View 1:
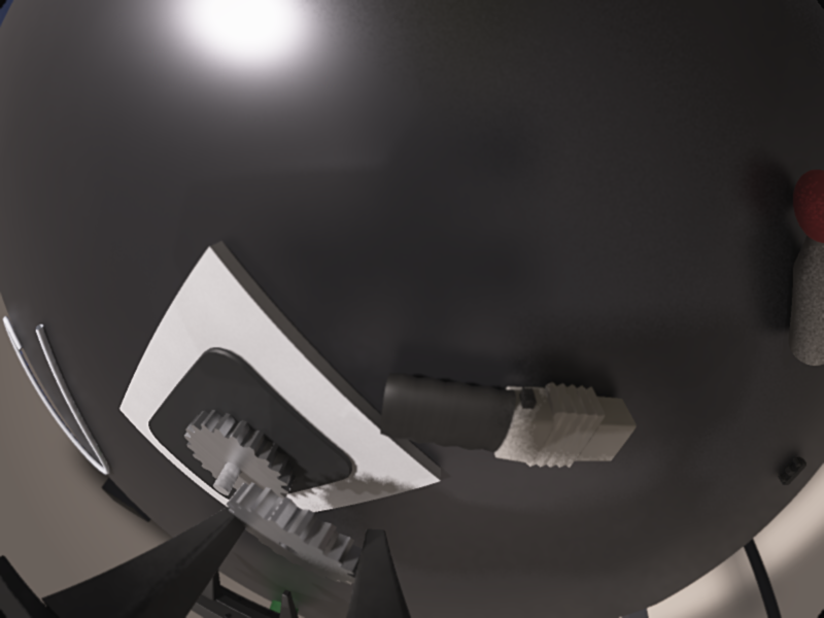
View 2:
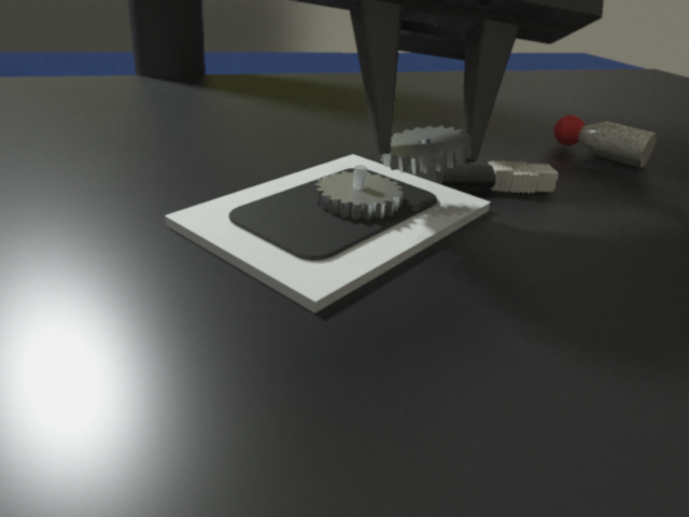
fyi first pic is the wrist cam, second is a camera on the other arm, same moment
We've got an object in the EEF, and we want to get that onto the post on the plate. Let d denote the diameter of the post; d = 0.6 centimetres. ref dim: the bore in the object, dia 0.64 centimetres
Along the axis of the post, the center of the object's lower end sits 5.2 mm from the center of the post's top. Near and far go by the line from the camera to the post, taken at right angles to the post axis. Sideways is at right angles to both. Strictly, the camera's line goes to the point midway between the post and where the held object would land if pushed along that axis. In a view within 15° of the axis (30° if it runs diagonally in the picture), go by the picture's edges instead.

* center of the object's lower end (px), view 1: (300, 529)
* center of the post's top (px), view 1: (220, 489)
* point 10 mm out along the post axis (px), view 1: (208, 512)
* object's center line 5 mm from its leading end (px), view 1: (292, 542)
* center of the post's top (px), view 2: (361, 167)
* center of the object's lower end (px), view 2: (426, 155)
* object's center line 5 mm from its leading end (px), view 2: (425, 146)
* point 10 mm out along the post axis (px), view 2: (362, 146)
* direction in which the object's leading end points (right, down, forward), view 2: [0.14, 0.84, 0.52]
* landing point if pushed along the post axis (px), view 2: (424, 166)
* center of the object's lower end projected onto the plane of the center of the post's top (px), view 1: (305, 515)
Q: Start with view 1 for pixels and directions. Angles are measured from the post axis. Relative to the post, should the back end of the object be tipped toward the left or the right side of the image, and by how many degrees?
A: Toward the right side, 10 degrees
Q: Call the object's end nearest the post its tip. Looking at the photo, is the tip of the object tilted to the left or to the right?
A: To the right.
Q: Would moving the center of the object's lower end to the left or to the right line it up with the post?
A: left
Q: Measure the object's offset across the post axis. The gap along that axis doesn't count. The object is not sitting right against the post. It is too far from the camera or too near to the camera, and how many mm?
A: Too near to the camera, by 16.5 mm.
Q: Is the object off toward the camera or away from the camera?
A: toward the camera
